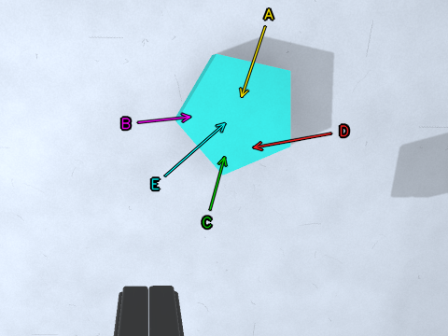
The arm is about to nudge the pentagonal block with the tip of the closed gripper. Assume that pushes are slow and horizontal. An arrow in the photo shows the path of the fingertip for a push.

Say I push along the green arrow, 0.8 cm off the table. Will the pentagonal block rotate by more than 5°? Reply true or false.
false
